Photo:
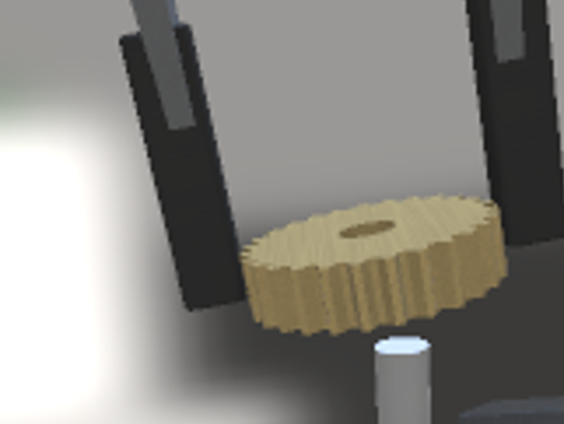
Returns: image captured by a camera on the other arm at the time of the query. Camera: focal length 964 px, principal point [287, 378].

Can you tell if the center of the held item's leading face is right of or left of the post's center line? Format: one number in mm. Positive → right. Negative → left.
-3.1
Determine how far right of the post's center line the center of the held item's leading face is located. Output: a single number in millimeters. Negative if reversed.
-3.1
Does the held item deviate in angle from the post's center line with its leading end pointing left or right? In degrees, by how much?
6.6° right
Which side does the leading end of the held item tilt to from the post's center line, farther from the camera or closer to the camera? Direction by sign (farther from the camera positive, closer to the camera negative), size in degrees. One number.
+1.1
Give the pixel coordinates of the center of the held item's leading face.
[377, 288]
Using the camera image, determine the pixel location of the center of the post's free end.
[401, 345]
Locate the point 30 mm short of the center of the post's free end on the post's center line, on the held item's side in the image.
[392, 132]
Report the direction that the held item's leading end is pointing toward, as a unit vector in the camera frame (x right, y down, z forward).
[0.20, 0.92, 0.35]
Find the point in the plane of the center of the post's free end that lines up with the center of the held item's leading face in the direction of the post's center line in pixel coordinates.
[379, 342]
